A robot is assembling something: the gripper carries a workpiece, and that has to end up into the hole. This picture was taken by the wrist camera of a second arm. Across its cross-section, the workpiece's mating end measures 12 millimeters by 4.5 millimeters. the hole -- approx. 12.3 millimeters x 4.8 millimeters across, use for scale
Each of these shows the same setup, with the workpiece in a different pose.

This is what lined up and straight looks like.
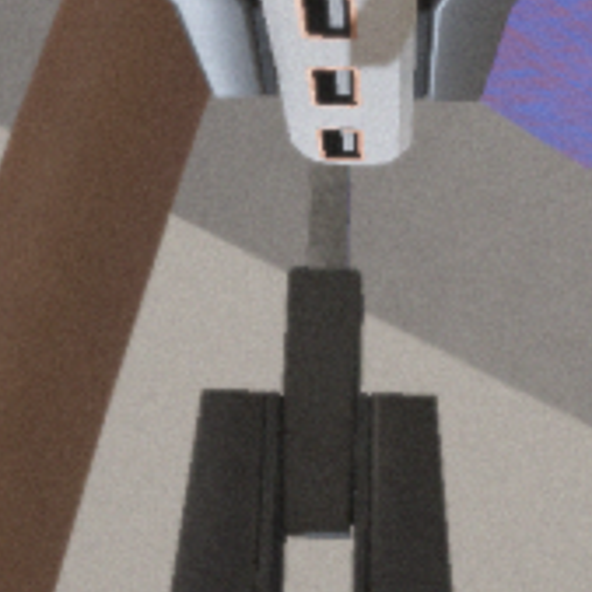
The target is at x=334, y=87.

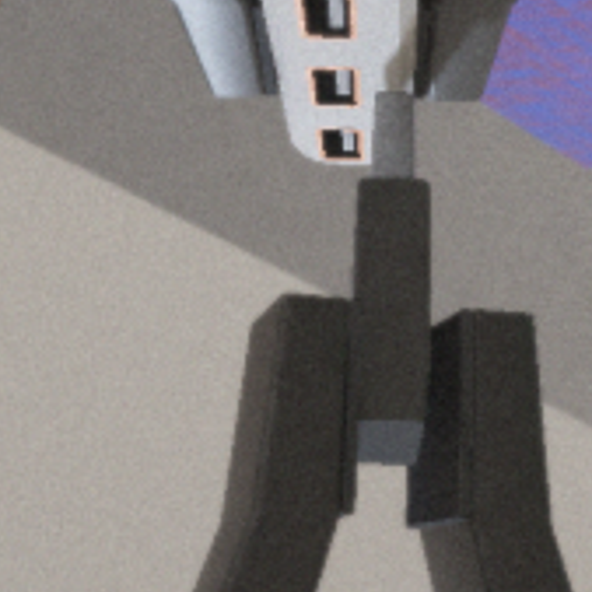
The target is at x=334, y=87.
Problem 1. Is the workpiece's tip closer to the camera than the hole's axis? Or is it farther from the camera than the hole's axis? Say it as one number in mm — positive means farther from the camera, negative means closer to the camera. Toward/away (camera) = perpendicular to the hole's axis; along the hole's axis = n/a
1
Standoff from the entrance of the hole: 3 mm

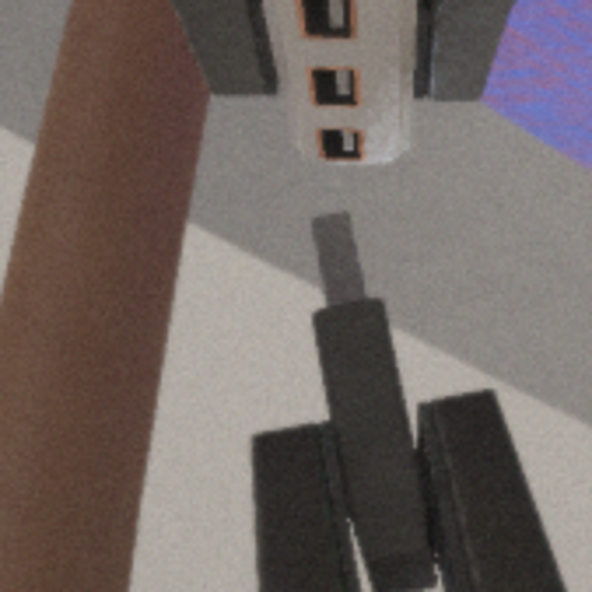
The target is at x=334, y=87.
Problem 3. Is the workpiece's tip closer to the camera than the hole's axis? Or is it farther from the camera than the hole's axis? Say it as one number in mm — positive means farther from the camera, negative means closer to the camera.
3
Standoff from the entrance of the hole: 17 mm

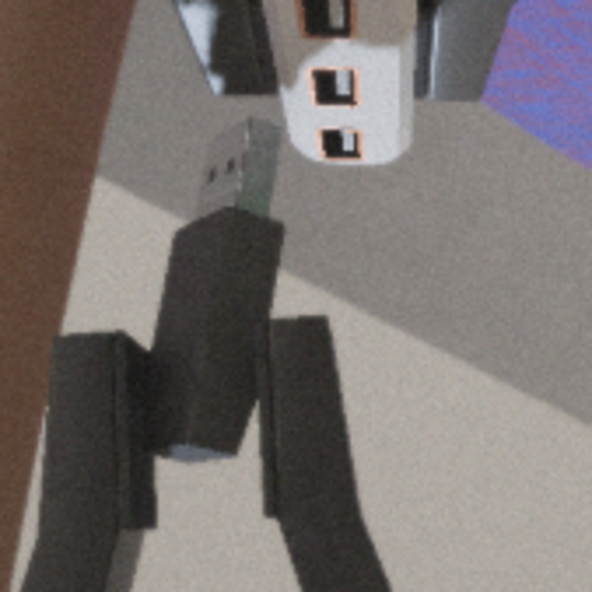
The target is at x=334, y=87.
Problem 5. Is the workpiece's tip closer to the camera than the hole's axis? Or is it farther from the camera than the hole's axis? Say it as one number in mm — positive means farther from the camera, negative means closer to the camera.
10
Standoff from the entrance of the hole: 2 mm

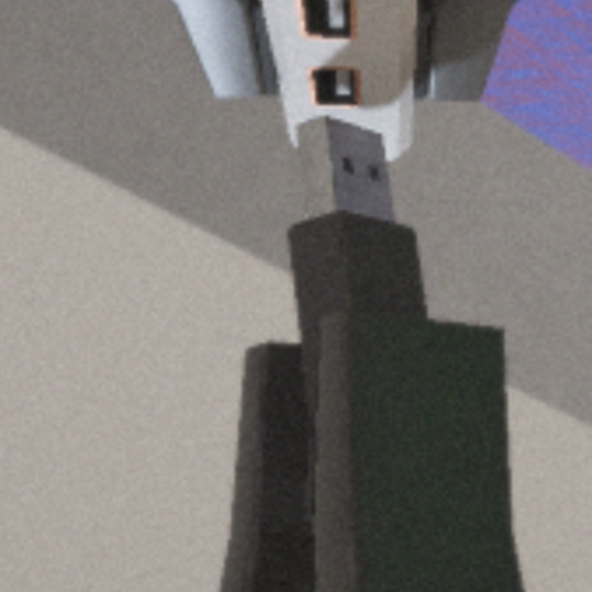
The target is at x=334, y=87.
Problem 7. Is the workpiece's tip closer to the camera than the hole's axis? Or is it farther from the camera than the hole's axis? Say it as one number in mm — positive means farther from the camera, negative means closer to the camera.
5
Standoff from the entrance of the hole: 3 mm
